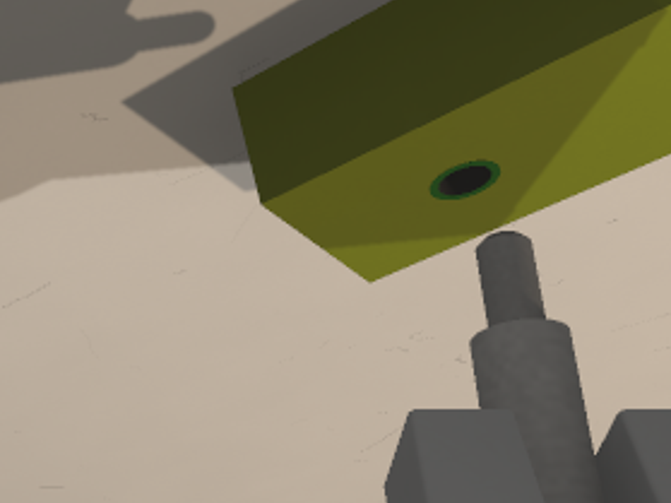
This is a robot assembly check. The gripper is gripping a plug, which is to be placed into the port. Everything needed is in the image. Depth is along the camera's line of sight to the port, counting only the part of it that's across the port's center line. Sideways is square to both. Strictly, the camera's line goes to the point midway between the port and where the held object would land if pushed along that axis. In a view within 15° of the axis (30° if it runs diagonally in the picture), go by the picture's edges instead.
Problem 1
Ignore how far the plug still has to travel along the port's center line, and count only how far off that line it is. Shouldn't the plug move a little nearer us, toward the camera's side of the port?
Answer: No
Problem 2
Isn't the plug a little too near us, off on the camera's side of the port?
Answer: Yes
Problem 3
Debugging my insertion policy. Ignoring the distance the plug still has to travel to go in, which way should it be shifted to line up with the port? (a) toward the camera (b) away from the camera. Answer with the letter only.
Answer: b
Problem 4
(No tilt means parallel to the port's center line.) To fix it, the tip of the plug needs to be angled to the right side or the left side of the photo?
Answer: It needs to be angled to the left side.
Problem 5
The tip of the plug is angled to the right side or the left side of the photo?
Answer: It is angled to the right side.
